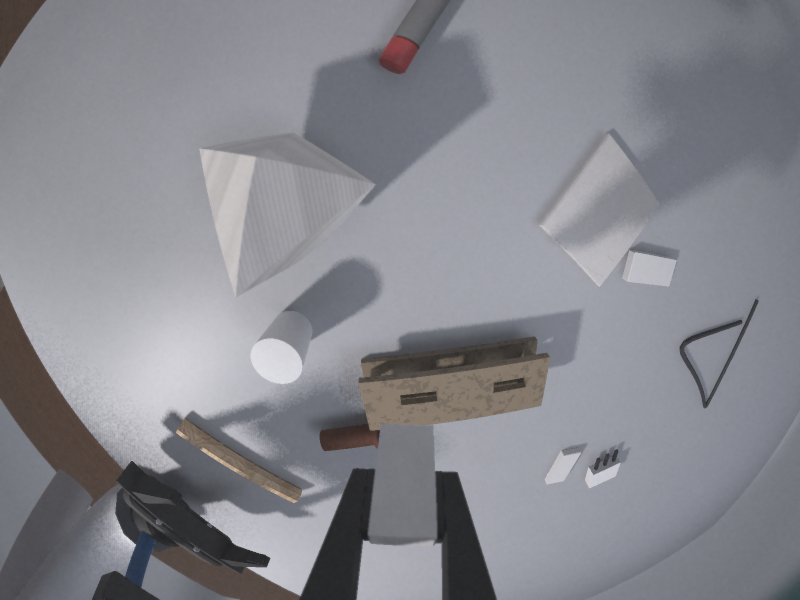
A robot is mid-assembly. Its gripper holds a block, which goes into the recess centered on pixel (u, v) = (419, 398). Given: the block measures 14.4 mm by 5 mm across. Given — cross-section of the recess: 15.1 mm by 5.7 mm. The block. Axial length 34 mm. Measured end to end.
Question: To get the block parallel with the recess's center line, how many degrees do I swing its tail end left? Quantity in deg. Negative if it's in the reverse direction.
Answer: -5
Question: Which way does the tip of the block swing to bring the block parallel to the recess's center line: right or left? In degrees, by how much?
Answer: 5° left
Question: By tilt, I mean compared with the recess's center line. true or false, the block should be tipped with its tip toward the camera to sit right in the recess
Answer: false
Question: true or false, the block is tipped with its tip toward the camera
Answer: true
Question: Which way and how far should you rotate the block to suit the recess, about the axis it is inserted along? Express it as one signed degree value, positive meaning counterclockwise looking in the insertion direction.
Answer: +7°
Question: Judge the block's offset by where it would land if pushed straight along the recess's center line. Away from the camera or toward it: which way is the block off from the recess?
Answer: toward
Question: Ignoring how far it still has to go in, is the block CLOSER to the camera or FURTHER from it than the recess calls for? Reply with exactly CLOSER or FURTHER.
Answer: CLOSER
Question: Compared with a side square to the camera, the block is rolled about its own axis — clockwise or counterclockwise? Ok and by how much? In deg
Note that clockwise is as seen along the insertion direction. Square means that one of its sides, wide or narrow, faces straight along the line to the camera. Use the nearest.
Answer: 0°
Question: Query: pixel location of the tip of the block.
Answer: (406, 429)
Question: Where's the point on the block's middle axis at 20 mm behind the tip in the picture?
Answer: (404, 490)
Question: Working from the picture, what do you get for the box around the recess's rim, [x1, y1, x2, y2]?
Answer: [400, 391, 437, 405]
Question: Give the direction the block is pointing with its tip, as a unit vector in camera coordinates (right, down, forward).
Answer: [0.04, -0.45, 0.89]
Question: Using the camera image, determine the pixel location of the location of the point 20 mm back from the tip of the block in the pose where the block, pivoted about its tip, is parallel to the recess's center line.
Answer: (411, 488)
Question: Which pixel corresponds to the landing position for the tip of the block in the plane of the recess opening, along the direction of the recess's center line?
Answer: (401, 357)
